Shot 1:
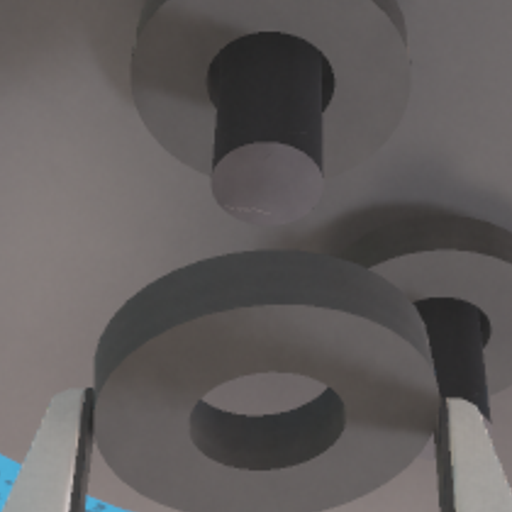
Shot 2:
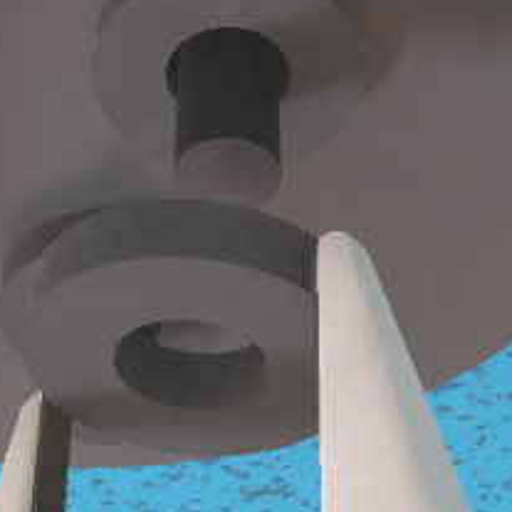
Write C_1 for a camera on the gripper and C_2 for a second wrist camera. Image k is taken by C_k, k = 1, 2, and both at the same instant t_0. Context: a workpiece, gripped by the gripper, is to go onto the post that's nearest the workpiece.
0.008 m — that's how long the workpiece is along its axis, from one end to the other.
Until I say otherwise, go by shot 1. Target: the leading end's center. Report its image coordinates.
(262, 367)
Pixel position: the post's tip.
(267, 185)
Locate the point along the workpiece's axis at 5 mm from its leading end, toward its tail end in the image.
(265, 401)
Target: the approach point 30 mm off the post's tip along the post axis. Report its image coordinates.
(261, 369)
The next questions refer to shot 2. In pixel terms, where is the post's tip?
(227, 177)
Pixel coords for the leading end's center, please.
(198, 309)
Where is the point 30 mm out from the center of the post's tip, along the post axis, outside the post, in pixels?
(225, 359)
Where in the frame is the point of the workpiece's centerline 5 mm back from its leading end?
(194, 344)
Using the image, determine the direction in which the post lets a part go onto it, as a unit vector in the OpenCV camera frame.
[0.00, -0.73, 0.69]
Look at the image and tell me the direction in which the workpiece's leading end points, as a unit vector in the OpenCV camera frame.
[0.07, -0.77, 0.64]
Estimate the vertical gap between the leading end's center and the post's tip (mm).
26 mm
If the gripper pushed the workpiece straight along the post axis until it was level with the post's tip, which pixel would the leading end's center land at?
(202, 156)
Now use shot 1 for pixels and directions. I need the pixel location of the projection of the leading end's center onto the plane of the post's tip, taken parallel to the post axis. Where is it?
(266, 213)
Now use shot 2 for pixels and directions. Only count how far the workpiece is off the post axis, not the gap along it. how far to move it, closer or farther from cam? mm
farther, 4 mm
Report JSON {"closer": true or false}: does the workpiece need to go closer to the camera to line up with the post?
{"closer": false}
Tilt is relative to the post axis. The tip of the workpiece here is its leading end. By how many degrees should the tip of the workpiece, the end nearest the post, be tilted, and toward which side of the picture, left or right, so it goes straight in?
4° to the left
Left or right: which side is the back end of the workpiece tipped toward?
Left
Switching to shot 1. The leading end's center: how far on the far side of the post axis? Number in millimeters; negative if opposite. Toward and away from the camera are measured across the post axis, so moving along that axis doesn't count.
5
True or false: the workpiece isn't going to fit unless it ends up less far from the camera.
True
